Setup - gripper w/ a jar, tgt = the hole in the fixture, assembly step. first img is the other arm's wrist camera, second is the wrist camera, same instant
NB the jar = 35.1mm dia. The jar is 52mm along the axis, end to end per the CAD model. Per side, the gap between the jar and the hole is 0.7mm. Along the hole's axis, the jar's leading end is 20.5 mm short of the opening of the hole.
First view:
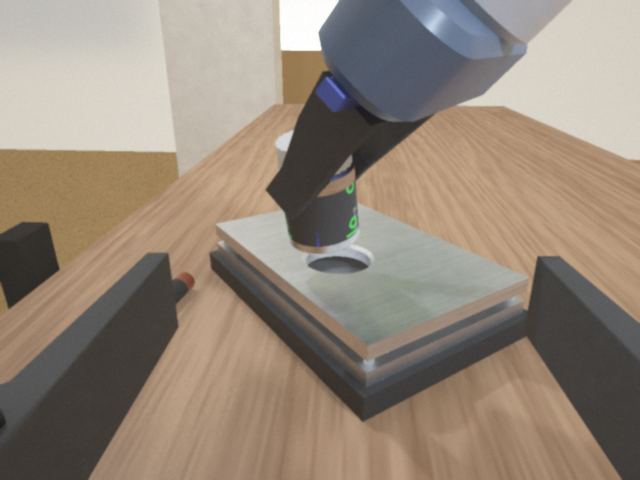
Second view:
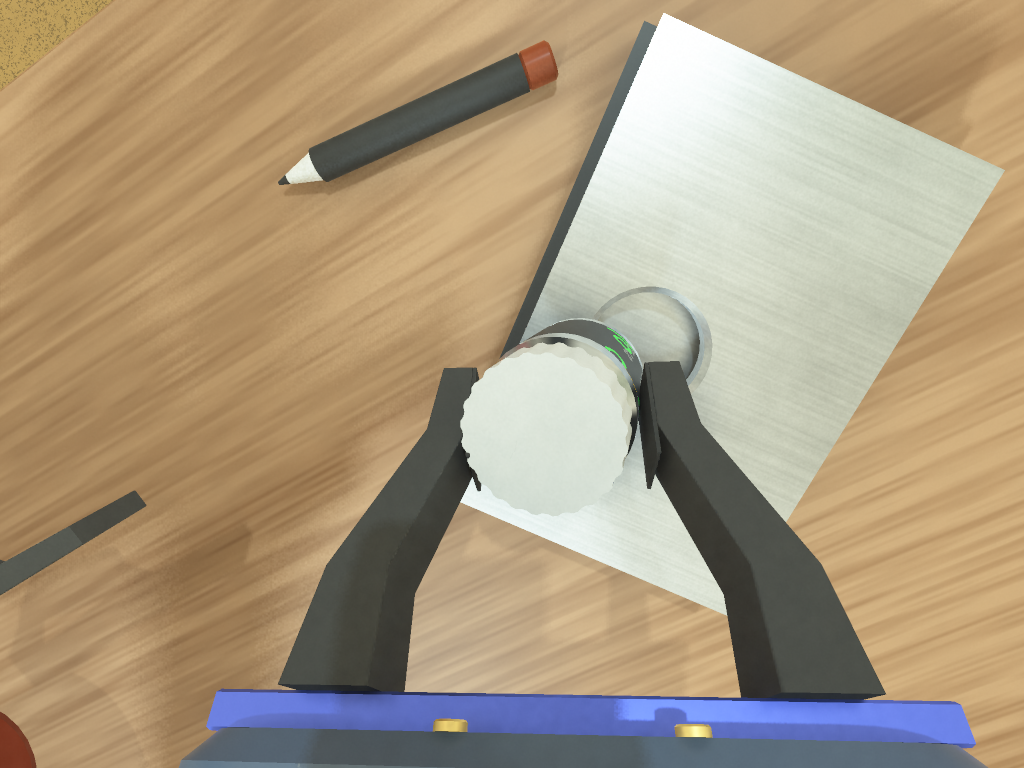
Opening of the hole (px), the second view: (646, 351)
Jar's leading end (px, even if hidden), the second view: (581, 379)
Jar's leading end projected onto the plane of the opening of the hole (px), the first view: (324, 274)
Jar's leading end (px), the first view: (324, 237)
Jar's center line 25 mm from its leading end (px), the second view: (565, 401)
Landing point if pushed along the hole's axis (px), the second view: (578, 364)

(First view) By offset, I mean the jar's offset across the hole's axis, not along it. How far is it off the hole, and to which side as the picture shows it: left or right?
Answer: 7.3 mm to the left

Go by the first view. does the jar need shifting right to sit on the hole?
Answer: yes
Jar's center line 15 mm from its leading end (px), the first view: (321, 211)
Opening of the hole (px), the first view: (338, 257)
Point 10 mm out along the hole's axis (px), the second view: (652, 357)

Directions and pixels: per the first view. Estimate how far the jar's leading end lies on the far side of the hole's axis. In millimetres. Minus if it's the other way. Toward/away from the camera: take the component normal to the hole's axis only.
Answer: -20.5

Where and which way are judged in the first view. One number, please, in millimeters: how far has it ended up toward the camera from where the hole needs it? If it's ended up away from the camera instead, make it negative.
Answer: +20.5 mm

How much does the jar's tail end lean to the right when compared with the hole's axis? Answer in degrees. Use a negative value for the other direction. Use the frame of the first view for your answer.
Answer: -6
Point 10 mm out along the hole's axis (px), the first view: (338, 240)

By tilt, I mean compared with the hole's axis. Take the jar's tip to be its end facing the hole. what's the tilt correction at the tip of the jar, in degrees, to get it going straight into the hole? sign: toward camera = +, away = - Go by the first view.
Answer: +9°

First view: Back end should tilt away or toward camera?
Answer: away
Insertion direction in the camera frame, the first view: [0.00, 0.92, 0.39]

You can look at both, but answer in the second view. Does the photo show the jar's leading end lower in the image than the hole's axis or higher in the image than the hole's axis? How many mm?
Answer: 4.6 mm lower

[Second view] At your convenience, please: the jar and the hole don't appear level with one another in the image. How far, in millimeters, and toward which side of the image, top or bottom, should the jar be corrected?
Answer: Toward the top, 4.6 mm

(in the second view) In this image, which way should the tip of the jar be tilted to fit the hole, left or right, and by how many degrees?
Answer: Left, 11 degrees

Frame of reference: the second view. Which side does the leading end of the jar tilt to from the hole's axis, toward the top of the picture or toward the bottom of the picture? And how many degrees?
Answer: 0°
